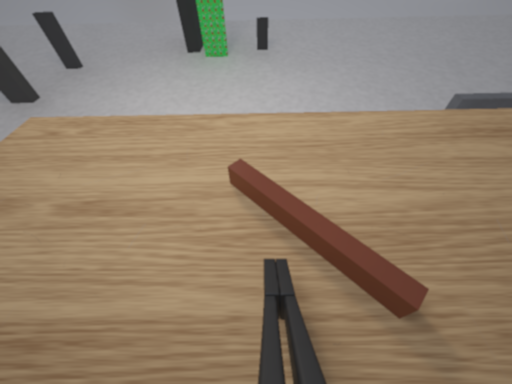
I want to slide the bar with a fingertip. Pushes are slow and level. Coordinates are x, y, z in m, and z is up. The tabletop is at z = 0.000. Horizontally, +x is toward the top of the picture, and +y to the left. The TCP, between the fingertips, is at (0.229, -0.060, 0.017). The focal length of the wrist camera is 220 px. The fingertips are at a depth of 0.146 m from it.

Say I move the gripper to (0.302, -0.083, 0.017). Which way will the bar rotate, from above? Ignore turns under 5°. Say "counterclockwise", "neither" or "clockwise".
clockwise
